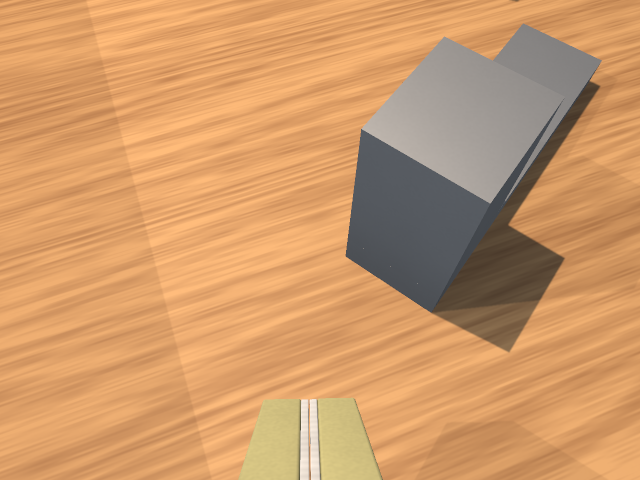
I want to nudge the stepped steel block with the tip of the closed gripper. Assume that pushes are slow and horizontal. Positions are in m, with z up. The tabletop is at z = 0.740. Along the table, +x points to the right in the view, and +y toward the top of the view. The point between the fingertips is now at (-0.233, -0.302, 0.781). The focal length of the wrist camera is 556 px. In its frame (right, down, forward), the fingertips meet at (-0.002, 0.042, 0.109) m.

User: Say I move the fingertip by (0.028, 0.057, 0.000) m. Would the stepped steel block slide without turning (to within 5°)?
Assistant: Yes.
